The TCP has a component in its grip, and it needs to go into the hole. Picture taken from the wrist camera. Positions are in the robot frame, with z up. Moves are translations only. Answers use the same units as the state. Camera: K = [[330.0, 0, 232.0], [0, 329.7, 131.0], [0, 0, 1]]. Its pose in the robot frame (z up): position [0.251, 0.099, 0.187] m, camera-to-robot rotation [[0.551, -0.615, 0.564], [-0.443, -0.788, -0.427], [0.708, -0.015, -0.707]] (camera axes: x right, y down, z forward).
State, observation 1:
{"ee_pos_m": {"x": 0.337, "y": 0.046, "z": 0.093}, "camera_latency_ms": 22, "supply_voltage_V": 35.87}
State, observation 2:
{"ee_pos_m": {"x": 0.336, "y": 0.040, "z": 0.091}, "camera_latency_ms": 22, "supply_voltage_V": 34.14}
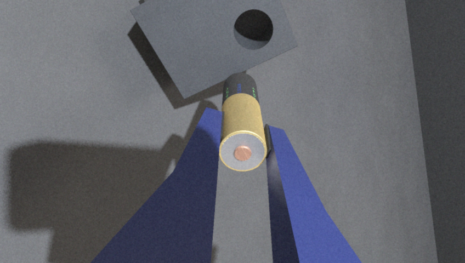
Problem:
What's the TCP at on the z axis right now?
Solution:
0.091 m
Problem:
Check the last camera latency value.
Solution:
22 ms
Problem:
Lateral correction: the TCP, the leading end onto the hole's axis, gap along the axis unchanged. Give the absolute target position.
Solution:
{"x": 0.348, "y": 0.063, "z": 0.106}
